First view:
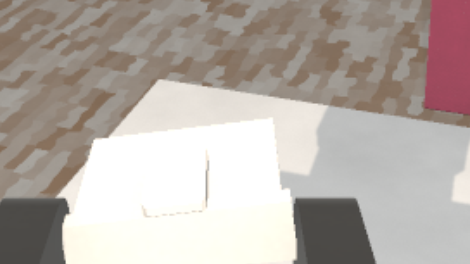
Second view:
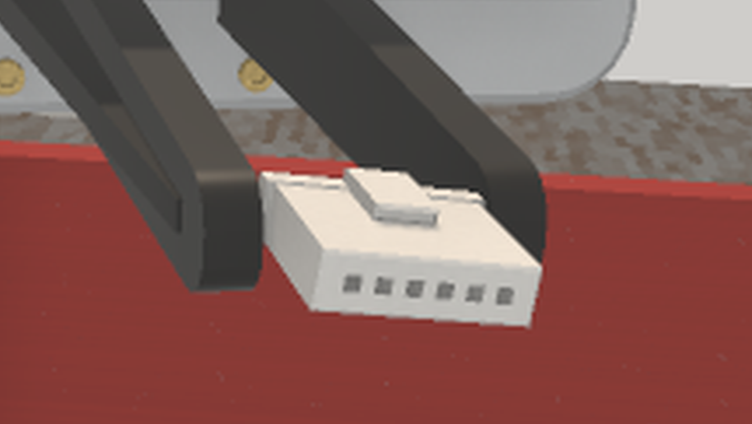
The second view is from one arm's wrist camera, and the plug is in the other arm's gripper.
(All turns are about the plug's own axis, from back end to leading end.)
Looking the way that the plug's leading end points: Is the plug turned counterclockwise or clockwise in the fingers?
counterclockwise
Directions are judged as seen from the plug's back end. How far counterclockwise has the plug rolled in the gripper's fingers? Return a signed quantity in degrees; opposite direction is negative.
7
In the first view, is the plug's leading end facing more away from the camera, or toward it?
away
